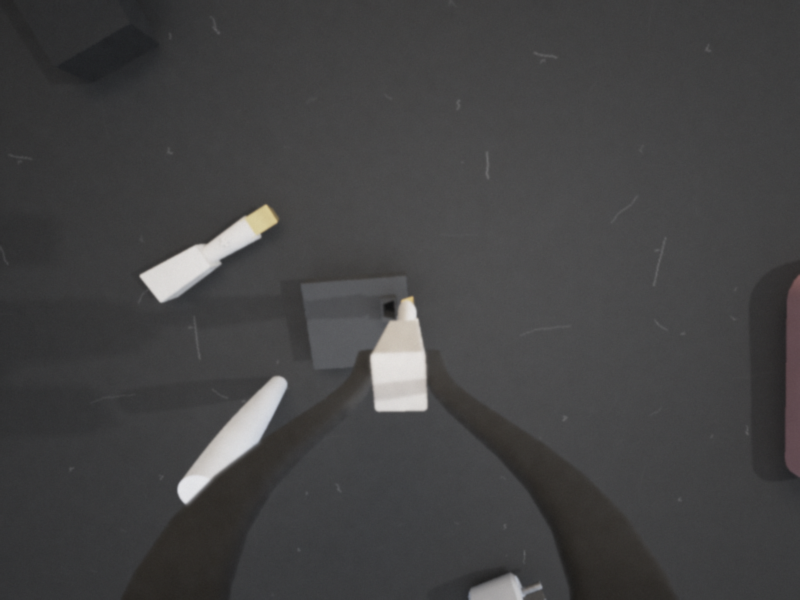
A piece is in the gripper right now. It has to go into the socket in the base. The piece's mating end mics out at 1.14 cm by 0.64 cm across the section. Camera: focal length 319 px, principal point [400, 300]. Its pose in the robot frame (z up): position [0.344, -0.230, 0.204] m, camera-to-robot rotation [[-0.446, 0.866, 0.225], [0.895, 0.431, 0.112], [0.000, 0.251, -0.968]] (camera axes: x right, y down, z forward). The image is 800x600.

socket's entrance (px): [389, 310]
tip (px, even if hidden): [407, 306]
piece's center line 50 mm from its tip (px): [404, 337]
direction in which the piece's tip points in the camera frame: [0.05, -0.25, 0.97]
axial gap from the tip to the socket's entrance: 2 mm
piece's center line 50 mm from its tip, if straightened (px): [410, 338]
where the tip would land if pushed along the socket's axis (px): [407, 305]
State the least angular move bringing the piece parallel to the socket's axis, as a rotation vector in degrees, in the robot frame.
[-3, -1, 0]
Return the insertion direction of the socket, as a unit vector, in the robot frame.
[0.00, 0.00, -1.00]
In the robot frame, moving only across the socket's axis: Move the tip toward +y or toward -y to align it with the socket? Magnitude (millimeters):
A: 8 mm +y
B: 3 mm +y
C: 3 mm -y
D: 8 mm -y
D
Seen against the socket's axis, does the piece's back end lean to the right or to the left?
left
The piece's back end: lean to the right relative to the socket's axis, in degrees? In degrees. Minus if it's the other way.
-3.1
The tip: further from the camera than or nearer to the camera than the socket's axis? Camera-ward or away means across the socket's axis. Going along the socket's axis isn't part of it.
nearer
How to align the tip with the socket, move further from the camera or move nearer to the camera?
further
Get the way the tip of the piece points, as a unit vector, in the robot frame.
[-0.02, 0.05, -1.00]
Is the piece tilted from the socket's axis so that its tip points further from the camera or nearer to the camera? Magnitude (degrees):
0.0 degrees
